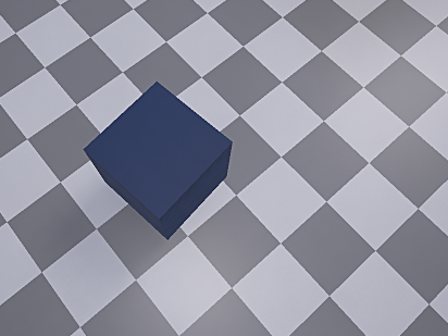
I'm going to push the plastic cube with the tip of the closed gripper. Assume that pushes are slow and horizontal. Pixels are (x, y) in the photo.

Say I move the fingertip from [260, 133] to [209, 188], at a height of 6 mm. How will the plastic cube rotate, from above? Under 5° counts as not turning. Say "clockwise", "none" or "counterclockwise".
clockwise
